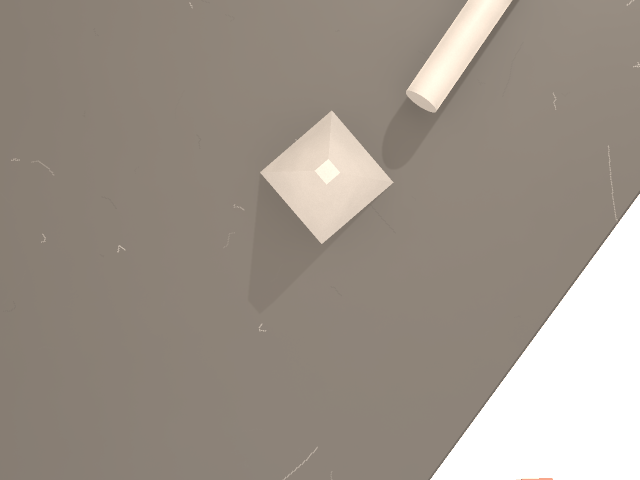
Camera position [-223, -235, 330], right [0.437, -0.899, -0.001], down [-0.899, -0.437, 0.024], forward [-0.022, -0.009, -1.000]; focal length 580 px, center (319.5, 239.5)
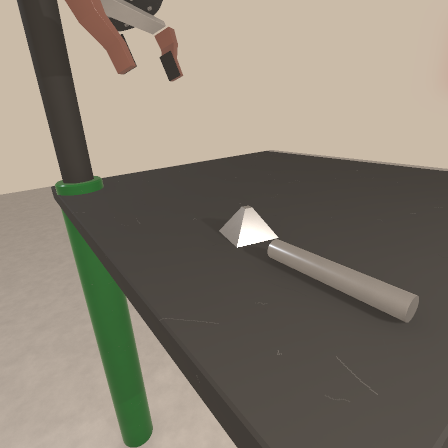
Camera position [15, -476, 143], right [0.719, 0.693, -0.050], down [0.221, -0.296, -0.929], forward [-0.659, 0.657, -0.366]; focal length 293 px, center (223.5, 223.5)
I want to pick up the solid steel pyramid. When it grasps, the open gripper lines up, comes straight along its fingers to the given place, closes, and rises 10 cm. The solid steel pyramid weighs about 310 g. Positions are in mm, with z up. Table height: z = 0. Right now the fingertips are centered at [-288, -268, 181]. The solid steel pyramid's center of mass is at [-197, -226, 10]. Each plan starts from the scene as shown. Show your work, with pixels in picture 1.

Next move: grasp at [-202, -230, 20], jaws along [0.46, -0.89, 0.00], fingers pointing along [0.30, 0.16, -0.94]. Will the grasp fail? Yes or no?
Open fingertips: [238, 188] and [419, 184]
Their height above the table: 20 mm
Way in: clear.
The fingers overlap it by 13 mm from their tips.
They meet a corner or a slope.
That's too steep for friction to hold.
Answer: Yes

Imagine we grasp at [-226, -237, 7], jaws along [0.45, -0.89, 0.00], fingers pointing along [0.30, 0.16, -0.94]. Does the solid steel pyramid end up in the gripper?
Open fingertips: [235, 234] and [408, 230]
Their height above the table: 7 mm
Way in: clear.
The fingers overlap it by 4 mm from their tips.
They meet a corner or a slope.
That's too steep for friction to hold.
Answer: No
